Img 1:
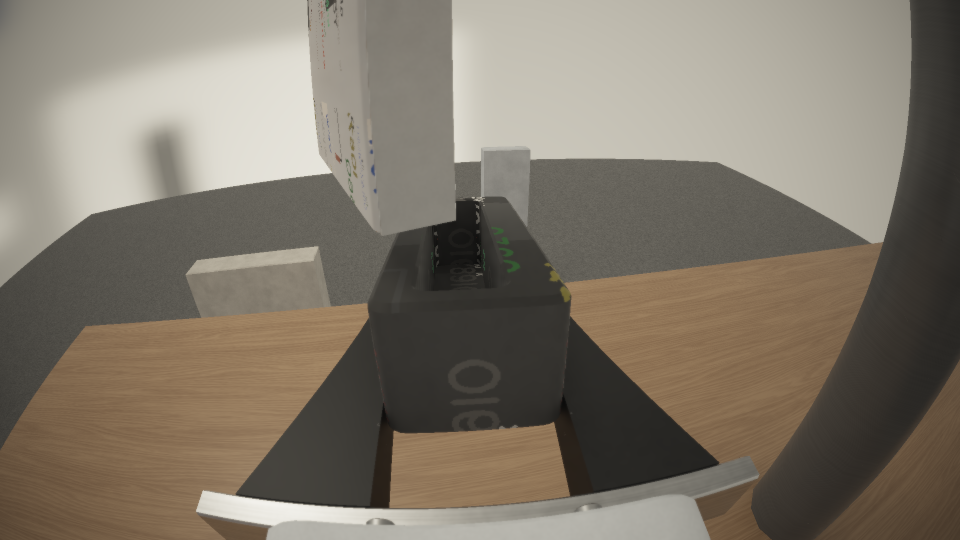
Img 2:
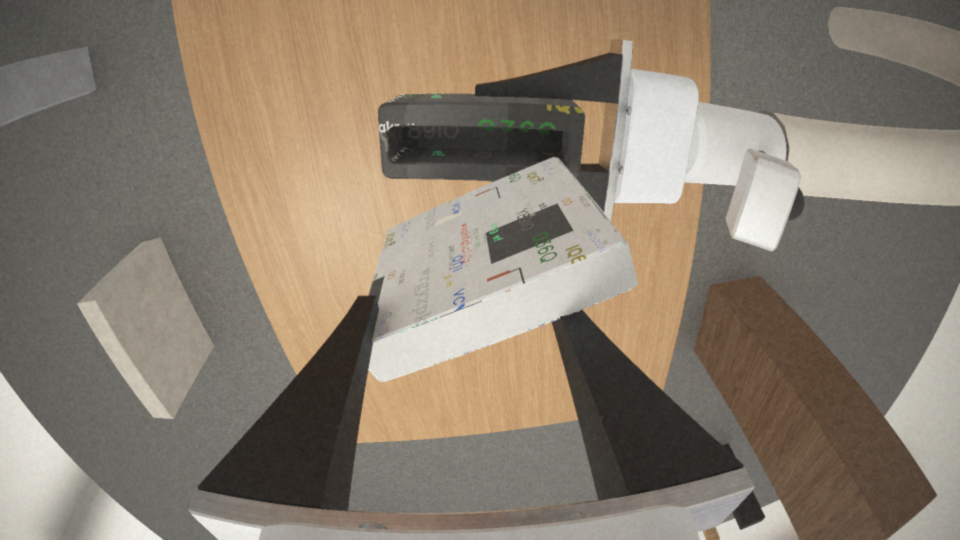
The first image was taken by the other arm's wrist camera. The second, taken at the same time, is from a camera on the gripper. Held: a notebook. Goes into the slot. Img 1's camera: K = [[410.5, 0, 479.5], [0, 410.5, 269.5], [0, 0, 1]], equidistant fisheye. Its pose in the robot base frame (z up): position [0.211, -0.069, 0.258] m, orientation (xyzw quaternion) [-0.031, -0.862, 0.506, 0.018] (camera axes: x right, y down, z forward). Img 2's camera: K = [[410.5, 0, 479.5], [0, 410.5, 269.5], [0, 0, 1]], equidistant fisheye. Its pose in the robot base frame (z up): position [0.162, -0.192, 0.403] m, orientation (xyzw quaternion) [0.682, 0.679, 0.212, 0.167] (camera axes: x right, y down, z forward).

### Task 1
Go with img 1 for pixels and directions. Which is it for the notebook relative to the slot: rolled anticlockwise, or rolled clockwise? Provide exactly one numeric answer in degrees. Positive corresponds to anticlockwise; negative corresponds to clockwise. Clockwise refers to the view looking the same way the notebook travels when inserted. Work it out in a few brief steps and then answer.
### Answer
Across its leading end, its midline runs from (339, 181) to (393, 171)
Matched to the slot, that would run from (339, 178) to (394, 174)
So it's rolled about 24° anticlockwise
Final answer: 24
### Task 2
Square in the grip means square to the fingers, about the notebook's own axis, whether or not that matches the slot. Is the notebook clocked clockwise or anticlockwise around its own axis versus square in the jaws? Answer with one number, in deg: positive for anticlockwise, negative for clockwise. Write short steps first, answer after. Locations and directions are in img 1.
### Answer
Across its leading end, its midline runs from (339, 181) to (393, 171)
Square in the fingers, that would run from (339, 178) to (394, 174)
So it's rolled about 24° anticlockwise
Final answer: 24
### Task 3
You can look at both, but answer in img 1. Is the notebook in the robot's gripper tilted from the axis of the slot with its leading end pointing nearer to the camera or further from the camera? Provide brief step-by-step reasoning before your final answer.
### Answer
If it were straight, the notebook would be seen about 83° from end-on
It's seen about 75° from end-on
Its back end leans 83 - 75 = 8° nearer to the camera, so its leading end points further from the camera
Final answer: Further
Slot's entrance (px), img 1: (457, 228)
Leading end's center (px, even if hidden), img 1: (366, 176)
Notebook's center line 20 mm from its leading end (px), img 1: (360, 106)
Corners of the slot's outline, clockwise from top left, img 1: (432, 200), (478, 198), (508, 285), (413, 290)
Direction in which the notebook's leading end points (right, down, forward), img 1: [0.00, 0.87, 0.49]
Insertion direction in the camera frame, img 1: [0.02, 0.93, 0.36]
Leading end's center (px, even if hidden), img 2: (476, 207)
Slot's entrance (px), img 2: (476, 145)
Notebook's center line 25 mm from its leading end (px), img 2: (479, 231)
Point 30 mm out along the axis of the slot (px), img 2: (470, 163)
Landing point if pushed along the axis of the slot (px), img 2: (479, 194)
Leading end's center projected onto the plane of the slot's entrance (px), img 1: (372, 233)
